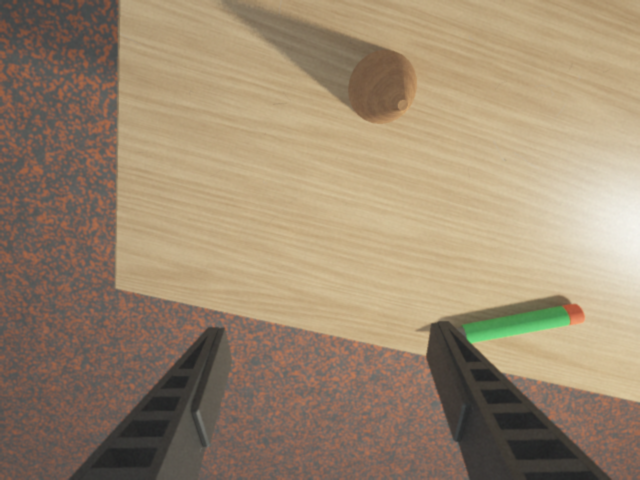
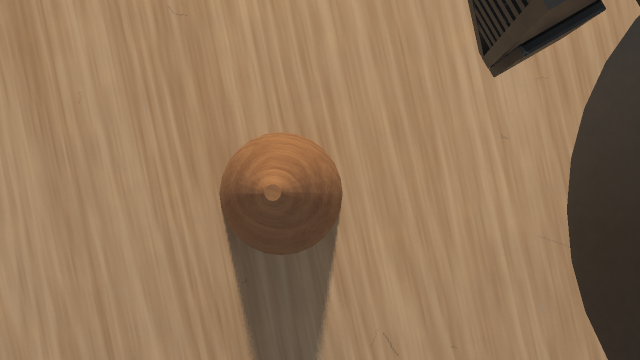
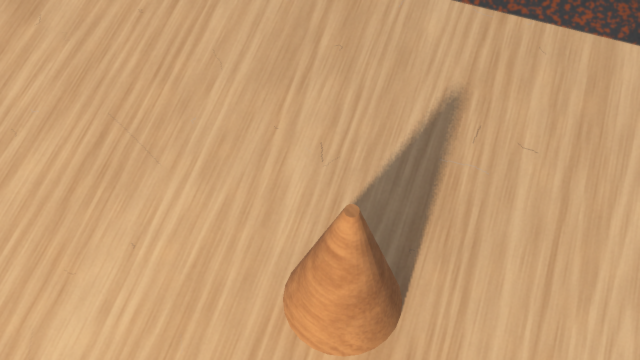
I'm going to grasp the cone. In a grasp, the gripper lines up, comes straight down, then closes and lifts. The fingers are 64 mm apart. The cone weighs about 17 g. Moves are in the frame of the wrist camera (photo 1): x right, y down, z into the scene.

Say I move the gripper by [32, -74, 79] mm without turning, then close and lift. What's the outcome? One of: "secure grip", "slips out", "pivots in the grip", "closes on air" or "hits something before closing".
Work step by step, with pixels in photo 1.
Open fingertips: [325, 166] and [443, 162]
Their height above the table: 40 mm
Way in: clear.
Between the pads: nothing. They close 18 mm to the side of it.
Answer: closes on air
